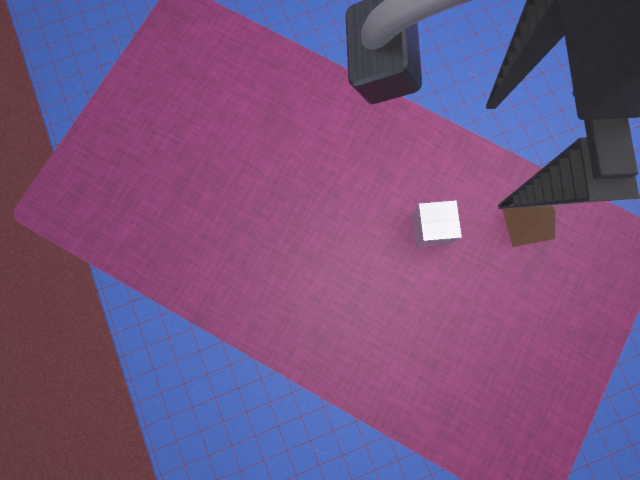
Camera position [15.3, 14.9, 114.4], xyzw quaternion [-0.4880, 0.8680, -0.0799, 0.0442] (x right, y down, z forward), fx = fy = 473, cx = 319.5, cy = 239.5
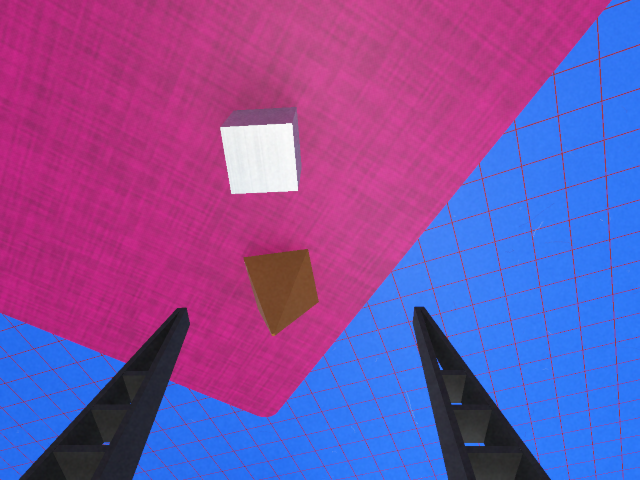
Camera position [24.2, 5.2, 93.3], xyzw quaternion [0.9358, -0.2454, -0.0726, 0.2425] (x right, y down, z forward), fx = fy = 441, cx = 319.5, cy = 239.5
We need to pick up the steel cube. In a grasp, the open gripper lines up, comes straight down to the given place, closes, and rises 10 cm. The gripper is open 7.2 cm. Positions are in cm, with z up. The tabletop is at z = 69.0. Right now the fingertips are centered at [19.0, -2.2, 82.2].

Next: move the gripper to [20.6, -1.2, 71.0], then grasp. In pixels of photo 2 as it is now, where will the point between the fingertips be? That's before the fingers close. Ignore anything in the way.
[327, 153]

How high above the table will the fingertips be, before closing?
2.0 cm

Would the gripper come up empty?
Yes

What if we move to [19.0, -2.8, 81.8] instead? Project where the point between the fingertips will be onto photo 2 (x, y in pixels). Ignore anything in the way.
[310, 320]

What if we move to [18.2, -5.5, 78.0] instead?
[326, 313]
